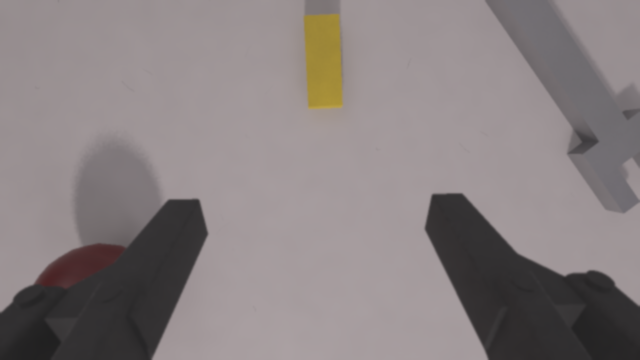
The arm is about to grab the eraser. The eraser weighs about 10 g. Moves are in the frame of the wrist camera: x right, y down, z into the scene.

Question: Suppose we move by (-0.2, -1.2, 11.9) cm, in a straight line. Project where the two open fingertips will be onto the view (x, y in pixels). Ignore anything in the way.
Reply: (266, 180) and (365, 177)

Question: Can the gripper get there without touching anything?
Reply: No

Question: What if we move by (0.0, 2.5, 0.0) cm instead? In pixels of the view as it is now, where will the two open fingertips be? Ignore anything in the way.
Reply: (204, 297) and (427, 291)

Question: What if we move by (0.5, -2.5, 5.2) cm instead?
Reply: (255, 153) and (400, 150)

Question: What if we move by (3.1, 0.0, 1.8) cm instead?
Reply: (306, 211) and (493, 207)

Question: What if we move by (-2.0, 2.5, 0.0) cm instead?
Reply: (138, 298) and (362, 293)

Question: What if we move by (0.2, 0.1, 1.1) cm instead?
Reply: (223, 216) and (423, 211)

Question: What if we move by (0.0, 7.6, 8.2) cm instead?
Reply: (258, 329) and (377, 326)

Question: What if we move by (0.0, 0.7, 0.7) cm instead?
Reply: (212, 235) and (420, 230)

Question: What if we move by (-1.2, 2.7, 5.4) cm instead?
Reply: (222, 257) and (364, 254)
